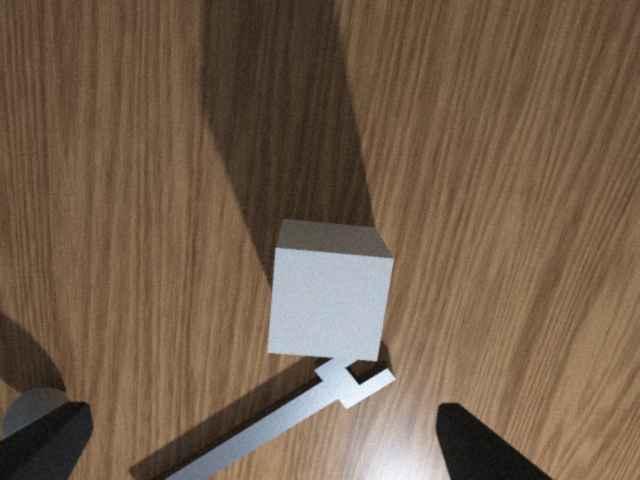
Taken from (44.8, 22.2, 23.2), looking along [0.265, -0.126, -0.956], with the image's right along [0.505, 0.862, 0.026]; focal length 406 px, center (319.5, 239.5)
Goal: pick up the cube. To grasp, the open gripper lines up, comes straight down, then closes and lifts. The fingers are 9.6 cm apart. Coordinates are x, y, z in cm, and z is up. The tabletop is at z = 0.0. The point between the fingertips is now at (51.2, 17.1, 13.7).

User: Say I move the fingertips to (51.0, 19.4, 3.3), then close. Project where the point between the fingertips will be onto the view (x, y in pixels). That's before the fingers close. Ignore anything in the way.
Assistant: (323, 252)

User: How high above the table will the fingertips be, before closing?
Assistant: 3.3 cm

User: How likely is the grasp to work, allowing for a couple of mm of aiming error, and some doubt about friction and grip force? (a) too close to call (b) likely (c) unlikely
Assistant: b
